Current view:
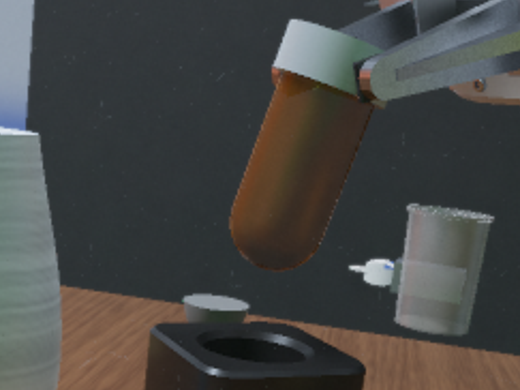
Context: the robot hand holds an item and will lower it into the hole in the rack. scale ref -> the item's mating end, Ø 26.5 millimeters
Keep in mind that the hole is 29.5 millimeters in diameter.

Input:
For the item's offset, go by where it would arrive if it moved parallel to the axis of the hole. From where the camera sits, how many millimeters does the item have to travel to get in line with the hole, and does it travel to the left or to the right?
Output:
1.1 mm, to the right
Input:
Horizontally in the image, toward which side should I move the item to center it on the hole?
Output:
The right.
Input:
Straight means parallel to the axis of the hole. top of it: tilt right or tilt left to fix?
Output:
left
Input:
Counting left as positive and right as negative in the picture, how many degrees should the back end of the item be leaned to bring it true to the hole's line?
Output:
13°
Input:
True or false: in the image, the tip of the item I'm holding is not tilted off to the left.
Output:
False
